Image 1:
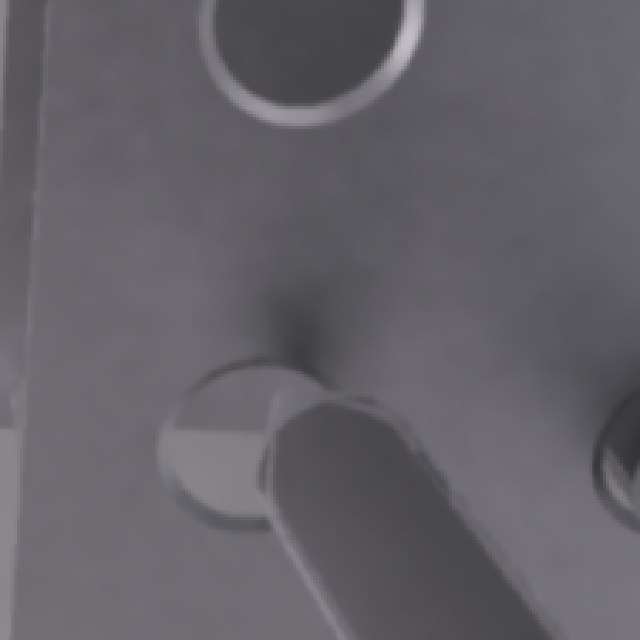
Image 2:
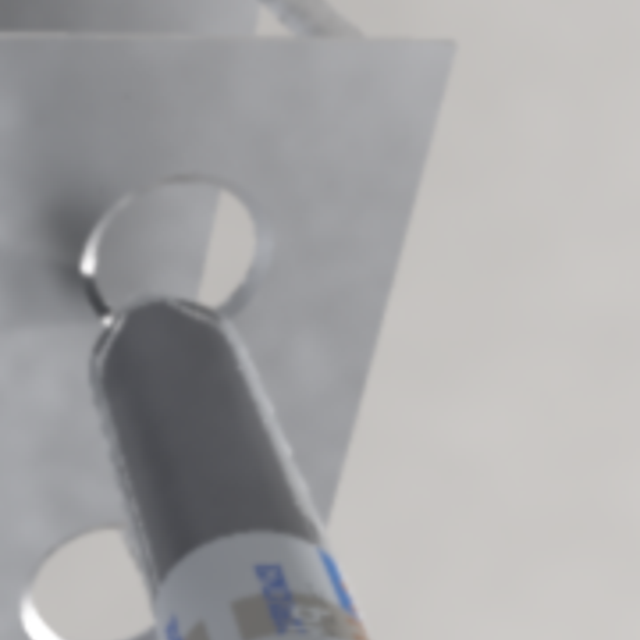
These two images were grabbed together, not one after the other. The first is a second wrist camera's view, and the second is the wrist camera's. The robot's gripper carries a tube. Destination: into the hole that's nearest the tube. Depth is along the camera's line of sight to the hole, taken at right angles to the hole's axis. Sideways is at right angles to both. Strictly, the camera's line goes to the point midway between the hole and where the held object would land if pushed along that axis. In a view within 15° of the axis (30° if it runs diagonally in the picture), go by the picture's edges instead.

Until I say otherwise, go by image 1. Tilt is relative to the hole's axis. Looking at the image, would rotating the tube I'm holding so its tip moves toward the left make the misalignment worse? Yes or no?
Yes
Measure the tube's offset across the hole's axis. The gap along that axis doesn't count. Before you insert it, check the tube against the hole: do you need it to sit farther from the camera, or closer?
Farther
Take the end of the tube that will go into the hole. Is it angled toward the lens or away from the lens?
Toward the lens
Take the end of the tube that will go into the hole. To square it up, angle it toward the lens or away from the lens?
Away from the lens
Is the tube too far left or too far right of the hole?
right
